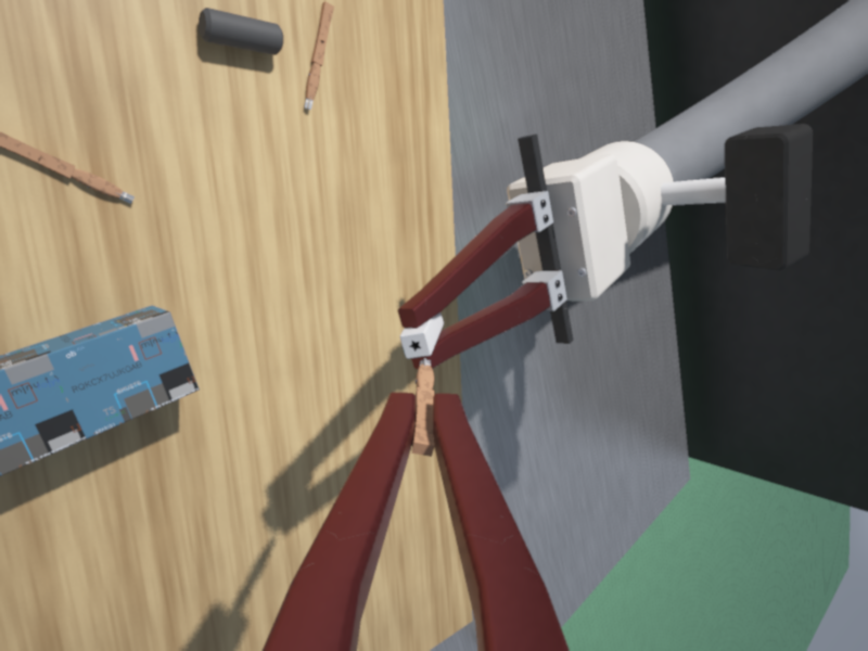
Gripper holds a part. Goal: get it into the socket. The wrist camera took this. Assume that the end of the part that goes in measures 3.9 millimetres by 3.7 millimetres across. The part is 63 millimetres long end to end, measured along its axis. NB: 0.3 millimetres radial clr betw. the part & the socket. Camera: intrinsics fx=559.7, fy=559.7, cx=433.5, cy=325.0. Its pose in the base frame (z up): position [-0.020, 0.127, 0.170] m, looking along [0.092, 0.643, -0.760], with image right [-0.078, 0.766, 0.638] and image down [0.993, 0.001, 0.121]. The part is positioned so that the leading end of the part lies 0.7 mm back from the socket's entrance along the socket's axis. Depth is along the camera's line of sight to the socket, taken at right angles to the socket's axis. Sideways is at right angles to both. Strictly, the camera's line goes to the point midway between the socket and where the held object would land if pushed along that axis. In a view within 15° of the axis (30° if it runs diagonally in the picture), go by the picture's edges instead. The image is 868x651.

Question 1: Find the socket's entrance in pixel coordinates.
[415, 345]
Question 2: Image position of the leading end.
[425, 362]
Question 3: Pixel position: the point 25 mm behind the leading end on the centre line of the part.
[424, 390]
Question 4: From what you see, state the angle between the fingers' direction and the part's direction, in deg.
0.0
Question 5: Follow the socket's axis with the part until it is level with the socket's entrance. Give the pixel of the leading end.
[425, 361]
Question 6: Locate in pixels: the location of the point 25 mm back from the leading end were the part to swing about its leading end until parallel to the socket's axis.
[412, 393]
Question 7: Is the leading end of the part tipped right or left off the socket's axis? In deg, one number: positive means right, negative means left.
-8.4
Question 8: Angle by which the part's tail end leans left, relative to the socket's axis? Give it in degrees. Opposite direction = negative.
-8.4
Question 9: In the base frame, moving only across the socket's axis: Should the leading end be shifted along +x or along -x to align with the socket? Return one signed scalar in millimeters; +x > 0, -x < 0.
-6.2
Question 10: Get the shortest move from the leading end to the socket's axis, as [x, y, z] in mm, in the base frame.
[-6.2, -4.4, -1.9]
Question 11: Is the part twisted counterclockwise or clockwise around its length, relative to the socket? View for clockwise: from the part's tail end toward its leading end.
clockwise
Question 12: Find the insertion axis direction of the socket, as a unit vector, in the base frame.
[-0.32, 0.71, -0.62]
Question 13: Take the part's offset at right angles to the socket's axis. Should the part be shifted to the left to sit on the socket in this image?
Yes
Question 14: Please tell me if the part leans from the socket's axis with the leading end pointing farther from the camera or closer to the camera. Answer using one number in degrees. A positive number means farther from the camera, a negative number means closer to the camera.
6.4
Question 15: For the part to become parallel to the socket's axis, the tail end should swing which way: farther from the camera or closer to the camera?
farther
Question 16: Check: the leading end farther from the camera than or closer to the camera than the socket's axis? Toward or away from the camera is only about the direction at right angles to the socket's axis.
farther
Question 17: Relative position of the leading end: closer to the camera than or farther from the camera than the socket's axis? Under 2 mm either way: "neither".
farther
